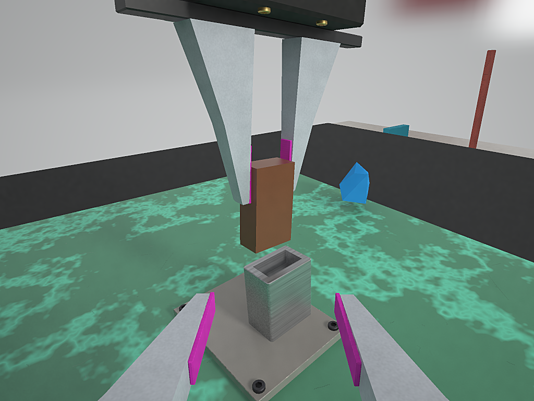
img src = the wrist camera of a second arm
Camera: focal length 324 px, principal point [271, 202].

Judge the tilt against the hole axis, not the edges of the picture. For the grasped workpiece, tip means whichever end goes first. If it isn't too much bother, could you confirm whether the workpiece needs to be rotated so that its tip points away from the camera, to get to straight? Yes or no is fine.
Yes

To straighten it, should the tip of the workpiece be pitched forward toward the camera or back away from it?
The tip should be pitched back away from the camera.

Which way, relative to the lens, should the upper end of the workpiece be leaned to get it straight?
Toward the lens

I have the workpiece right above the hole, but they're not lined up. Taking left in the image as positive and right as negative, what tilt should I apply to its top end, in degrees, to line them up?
4°

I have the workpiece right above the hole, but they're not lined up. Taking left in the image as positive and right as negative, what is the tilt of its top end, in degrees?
-4°

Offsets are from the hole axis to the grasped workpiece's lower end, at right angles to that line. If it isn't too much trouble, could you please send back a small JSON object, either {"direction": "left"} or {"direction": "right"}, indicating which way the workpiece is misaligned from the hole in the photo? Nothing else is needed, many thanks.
{"direction": "left"}

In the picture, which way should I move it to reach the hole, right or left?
right
